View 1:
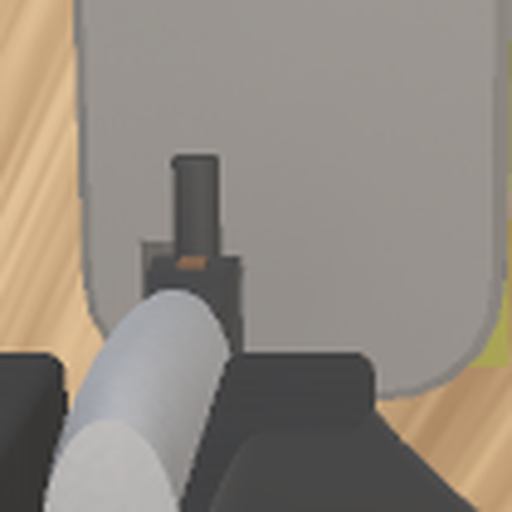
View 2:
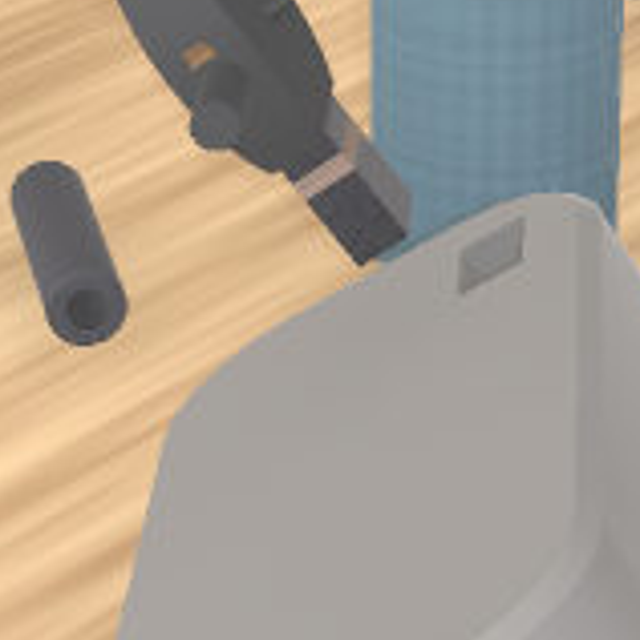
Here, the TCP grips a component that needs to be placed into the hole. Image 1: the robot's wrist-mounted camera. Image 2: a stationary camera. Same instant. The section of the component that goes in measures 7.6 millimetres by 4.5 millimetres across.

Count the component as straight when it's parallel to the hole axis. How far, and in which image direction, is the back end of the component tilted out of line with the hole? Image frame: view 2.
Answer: 4° to the left
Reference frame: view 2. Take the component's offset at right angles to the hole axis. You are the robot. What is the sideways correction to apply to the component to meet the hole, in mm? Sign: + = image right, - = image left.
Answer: +5 mm
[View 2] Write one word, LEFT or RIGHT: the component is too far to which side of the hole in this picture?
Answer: LEFT
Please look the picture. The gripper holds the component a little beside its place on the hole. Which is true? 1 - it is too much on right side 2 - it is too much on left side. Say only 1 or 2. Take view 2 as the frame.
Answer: 2
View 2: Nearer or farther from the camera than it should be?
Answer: farther
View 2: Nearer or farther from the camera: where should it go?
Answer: nearer
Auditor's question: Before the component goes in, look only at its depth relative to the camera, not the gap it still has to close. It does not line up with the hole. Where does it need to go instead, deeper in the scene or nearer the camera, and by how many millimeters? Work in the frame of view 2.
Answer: Nearer the camera, 2 mm
